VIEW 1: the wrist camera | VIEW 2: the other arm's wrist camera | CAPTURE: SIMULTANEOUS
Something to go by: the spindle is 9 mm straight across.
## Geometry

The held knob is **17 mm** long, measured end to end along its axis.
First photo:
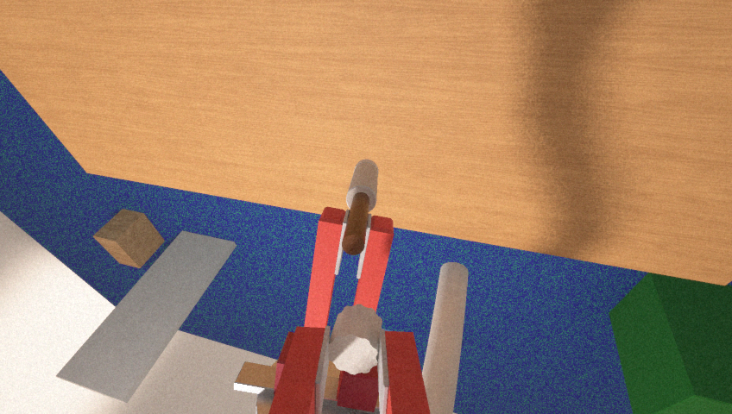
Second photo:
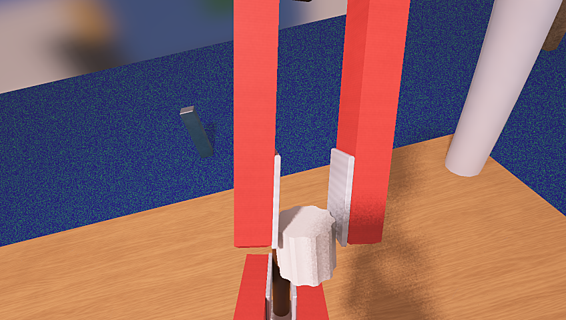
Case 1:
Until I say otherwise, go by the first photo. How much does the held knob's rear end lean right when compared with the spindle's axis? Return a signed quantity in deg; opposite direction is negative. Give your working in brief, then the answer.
Leading end at (359, 323)
10 mm back along its center line: (355, 341)
If it were straight, that would be at (357, 341)
The difference has a component of 2.4 px left
At about 2.58 px/mm, that's 2.4 / 2.58 = 0.9 mm
Its rear end leans asin(0.9 / 10) = 5° that way, so its leading end points right
So: -5

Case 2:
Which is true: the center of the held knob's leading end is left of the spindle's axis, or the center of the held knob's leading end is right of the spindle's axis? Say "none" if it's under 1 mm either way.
right

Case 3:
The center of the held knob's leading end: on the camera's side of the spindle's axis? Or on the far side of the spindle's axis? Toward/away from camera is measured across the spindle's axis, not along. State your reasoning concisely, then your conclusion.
The first photo: leading end at (359, 323), spindle at (353, 245)
The second photo: leading end at (306, 264), spindle at (281, 222)
Let g be the gap along the axis, d the offset away from the first photo's camera, and s the offset to the right in the first photo
s ≈ 6.5 mm
In the first photo it looks 31.2 mm out along the axis: 0.47 g + 0.88 d - 0.05 s = 31.2
In the second photo it looks -13.7 mm out along the axis: 0.86 g - 0.5 d + 0.03 s = -13.7
Solving: g = 3.6 mm, d = 33.9 mm
So: far side

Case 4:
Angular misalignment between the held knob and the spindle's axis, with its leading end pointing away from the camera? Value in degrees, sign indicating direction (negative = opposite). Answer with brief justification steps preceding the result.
If it were straight, the held knob would be seen about 41° from end-on
It's seen about 42° from end-on
Its rear end leans 42 - 41 = 1° away from the camera, so its leading end points towards the camera
So: -1

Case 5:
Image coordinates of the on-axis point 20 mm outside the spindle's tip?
(348, 273)

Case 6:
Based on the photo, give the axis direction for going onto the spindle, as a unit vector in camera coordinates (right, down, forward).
[0.06, -0.36, 0.93]

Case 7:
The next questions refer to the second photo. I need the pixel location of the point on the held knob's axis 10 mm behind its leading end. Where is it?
(305, 238)

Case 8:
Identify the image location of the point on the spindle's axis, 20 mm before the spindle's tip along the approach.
(281, 182)

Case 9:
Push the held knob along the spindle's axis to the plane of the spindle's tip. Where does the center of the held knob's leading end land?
(306, 273)

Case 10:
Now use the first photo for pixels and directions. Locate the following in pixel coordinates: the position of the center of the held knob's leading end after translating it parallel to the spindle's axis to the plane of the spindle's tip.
(360, 317)
